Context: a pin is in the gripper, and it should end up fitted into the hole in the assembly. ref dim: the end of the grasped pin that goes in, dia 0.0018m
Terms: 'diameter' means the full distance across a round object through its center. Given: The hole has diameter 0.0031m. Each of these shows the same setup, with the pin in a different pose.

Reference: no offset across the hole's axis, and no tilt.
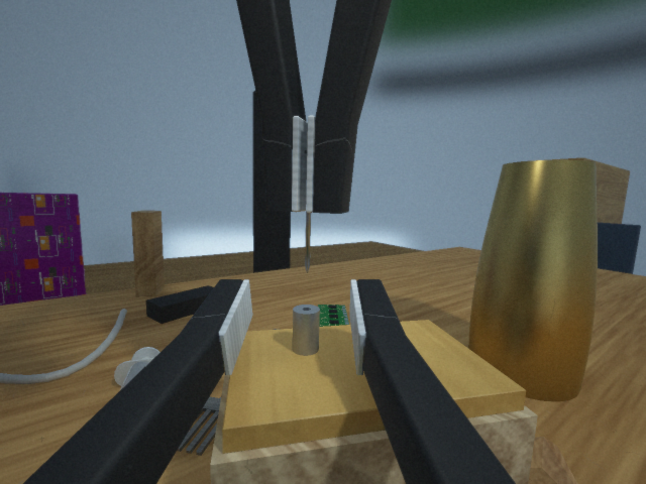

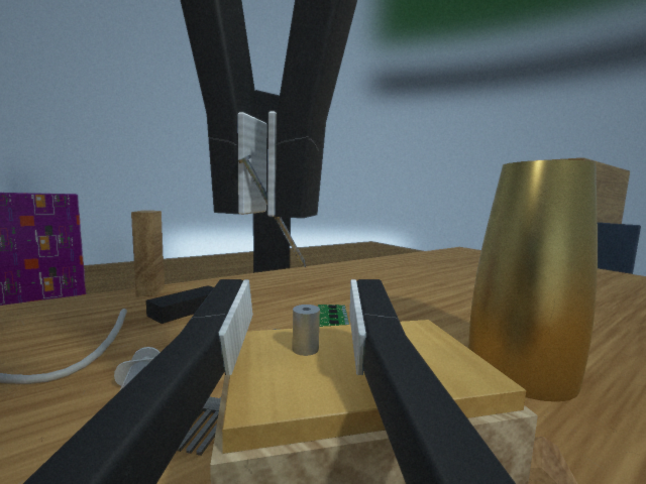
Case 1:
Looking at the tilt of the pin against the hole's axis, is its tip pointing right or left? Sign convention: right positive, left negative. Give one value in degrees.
27

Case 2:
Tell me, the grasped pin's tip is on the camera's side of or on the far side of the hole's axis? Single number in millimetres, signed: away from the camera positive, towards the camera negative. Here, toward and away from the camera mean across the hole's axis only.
-0.7
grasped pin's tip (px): [305, 267]

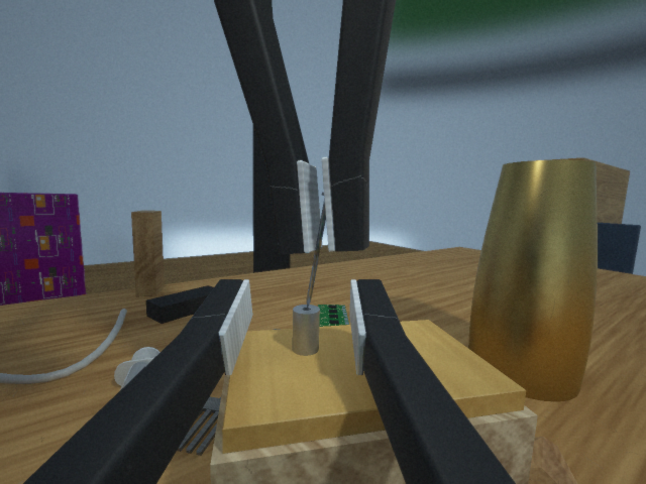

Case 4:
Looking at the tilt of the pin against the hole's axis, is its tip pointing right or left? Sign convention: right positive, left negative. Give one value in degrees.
-8

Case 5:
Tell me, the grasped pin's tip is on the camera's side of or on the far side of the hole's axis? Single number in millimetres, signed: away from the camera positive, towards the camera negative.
1.0
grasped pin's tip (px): [307, 307]
